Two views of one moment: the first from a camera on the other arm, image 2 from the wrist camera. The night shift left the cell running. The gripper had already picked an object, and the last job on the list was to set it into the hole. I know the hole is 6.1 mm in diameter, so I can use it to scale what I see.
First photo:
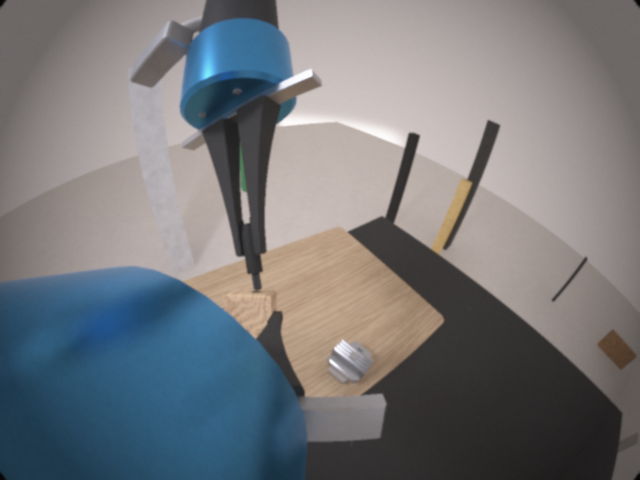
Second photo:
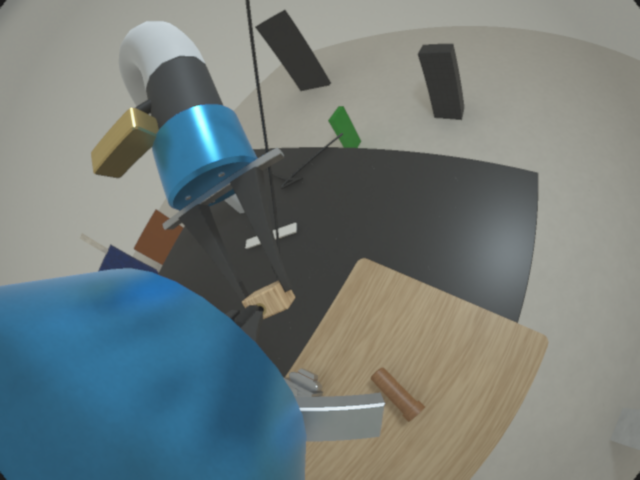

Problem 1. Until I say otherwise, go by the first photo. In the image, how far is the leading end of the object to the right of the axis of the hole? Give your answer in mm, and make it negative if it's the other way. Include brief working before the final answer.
Tip at x=258, y=289, hole at x=256, y=291
Gap along the axis ≈ 2.0 mm
Pushed straight in, it lands at x=258, y=292
Its miss has a component of 1.7 px to the right
Scale that way ≈ 1.54 px/mm
Offset = 1.7 / 1.54 = 1.1 mm
=> 1.1
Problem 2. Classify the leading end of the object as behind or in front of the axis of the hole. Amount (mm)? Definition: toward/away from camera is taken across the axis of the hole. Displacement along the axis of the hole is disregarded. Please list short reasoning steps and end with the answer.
The first photo: tip at x=258, y=289, hole at x=256, y=291
The second photo: tip at x=255, y=307, hole at x=260, y=309
Let g be the gap along the axis, d the offset away from the first photo's camera, and s the offset to the right in the first photo
s ≈ 1.1 mm
In the first photo it looks 1.3 mm out along the axis: 0.98 g + 0.19 d = 1.3
In the second photo it looks -3.4 mm across the axis (right is positive): 1.0 d - 0.08 s = -3.4
Solving: g = 2.0 mm, d = -3.3 mm
=> 3.3 mm in front
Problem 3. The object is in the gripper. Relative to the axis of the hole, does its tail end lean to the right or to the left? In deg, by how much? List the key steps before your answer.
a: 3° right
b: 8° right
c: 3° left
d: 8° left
Tip at x=258, y=289
30 mm back along its center line: x=250, y=243
If it were straight, that would be at x=257, y=242
The difference has a component of 6.6 px to the left
At about 1.57 px/mm, that's 6.6 / 1.57 = 4.2 mm
Its tail end leans asin(4.2 / 30) = 8° that way, so its tip points to the right
=> d
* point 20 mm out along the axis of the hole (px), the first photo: x=255, y=261
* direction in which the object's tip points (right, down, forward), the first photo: [0.14, 0.99, 0.00]
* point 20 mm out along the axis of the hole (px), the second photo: x=250, y=319
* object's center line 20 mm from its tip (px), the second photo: x=248, y=315
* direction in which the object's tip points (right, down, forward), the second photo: [-0.02, 0.00, 1.00]
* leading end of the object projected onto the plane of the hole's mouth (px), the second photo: x=256, y=306
